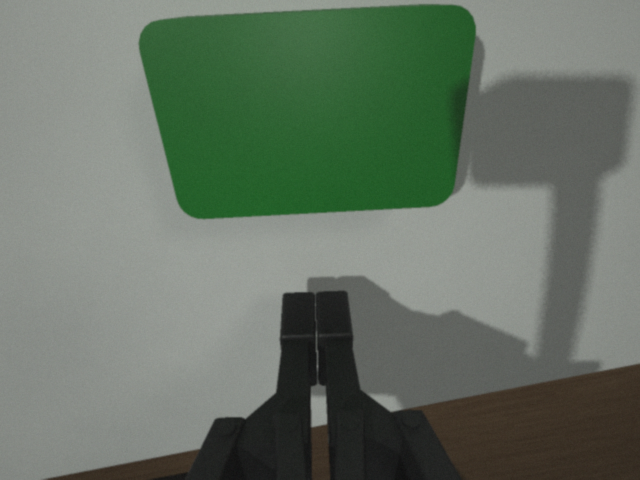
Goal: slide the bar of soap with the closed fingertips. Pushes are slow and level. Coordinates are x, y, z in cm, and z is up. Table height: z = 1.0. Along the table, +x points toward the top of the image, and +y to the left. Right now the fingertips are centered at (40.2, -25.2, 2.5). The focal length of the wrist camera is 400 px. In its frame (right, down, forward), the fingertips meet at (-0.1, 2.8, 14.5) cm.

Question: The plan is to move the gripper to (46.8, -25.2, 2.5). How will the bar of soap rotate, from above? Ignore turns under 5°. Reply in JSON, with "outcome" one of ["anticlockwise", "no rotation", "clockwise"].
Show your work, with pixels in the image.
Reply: The push goes from (315, 317) to (313, 139).
In the image, it goes mostly up.
The center of mass is at (311, 114).
The push's line passes through the center of mass.
Pushing up, through the center of mass, slides it with almost no turn.
Answer: {"outcome": "no rotation"}

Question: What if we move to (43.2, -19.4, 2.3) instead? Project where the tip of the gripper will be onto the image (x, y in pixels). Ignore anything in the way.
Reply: (136, 247)
